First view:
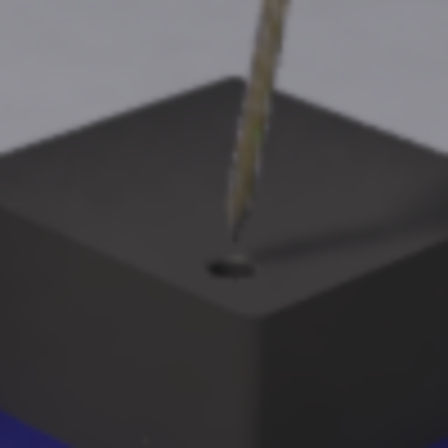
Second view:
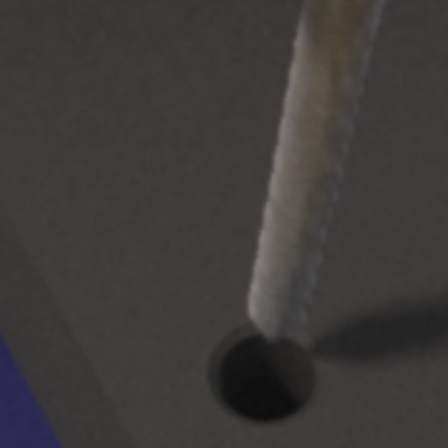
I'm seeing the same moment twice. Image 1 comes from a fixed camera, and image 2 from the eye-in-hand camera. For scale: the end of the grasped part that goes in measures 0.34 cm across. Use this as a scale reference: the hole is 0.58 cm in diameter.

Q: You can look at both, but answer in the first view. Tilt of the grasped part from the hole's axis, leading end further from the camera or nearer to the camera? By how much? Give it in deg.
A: further, 5 degrees
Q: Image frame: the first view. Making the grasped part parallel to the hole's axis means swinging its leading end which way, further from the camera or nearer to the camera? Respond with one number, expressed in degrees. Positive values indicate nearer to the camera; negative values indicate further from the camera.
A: 5
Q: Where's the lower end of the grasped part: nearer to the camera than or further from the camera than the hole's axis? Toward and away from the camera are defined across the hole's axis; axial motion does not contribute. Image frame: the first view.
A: further
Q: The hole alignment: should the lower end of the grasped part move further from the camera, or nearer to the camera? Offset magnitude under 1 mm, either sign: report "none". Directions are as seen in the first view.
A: none
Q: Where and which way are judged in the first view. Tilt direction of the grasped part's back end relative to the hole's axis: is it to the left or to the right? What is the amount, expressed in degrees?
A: right, 7 degrees
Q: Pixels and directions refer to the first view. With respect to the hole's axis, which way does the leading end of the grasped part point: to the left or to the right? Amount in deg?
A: left, 7 degrees
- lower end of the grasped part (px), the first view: [233, 240]
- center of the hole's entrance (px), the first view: [231, 266]
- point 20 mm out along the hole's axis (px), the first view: [237, 112]
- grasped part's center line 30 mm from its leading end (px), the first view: [272, 16]
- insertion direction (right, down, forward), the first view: [-0.03, 0.96, 0.29]
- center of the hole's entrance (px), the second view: [266, 372]
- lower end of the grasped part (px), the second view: [271, 339]
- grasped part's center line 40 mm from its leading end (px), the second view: [340, 15]
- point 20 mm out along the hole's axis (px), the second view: [262, 200]
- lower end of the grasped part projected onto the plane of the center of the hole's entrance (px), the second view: [272, 364]
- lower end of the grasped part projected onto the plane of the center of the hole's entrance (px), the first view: [232, 264]
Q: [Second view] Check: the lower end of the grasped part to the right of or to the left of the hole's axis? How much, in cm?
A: right, 0.03 cm
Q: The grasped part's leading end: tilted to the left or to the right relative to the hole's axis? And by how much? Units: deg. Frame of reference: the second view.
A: left, 5 degrees
